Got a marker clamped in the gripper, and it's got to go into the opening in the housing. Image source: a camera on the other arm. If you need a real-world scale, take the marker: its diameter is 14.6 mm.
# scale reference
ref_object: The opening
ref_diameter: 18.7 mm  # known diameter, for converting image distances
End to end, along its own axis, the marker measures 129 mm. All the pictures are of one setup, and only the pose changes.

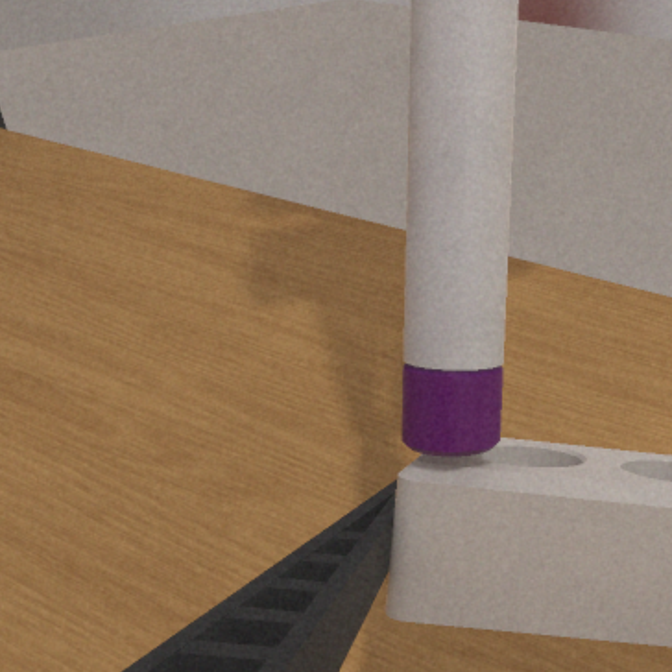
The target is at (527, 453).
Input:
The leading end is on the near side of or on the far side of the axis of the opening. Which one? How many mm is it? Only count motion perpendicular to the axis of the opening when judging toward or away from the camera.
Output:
Near side, 11 mm

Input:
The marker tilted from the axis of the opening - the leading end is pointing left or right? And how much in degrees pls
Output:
Right, 3°

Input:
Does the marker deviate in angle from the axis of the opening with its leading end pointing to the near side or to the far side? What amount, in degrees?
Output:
Far side, 5°

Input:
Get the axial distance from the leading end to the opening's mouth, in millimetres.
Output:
3 mm

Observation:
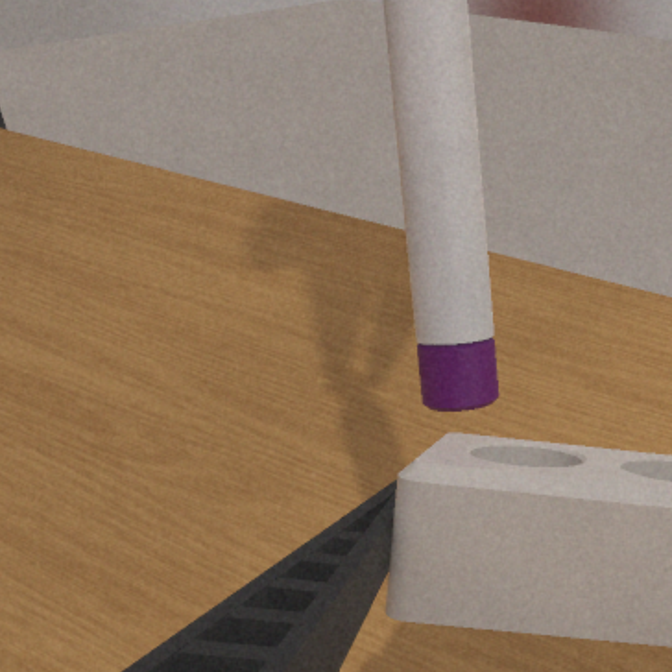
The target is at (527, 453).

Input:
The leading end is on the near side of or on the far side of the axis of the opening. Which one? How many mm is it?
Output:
Far side, 27 mm

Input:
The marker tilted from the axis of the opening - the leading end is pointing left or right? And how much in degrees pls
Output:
Right, 10°

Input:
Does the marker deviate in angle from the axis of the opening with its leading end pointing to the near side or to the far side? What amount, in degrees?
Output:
Far side, 5°

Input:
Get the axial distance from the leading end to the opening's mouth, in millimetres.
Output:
3 mm

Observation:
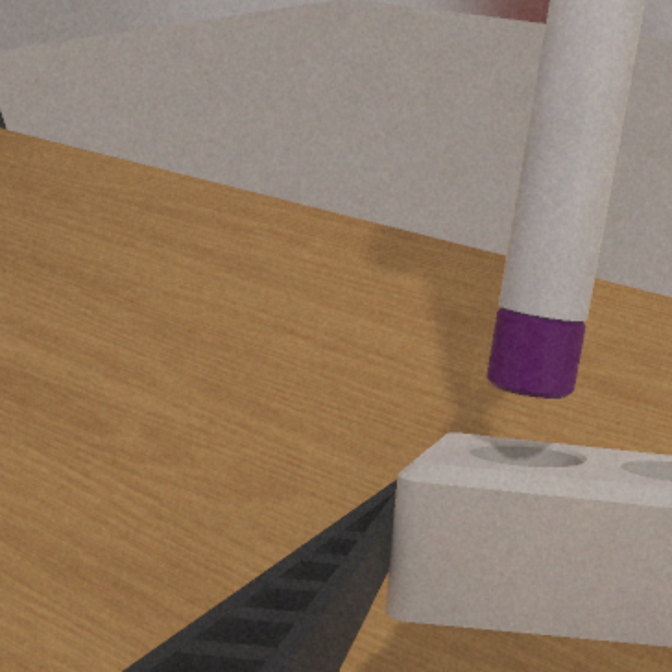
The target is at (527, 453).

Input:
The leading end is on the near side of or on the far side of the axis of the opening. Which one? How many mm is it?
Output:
0 mm

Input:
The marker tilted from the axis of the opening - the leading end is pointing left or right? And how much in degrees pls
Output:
Left, 4°

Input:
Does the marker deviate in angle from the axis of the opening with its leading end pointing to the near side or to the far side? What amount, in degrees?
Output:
Far side, 4°

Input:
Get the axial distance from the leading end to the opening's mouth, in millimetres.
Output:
11 mm

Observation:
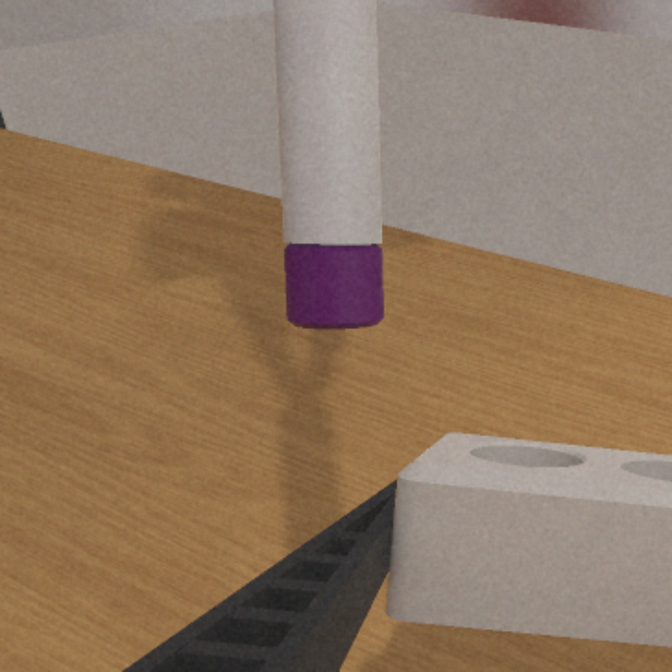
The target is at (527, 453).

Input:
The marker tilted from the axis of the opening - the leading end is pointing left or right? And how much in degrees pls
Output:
Right, 6°

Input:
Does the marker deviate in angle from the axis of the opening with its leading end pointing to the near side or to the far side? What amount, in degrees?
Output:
Far side, 3°

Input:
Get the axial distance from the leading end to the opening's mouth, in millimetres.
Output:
18 mm
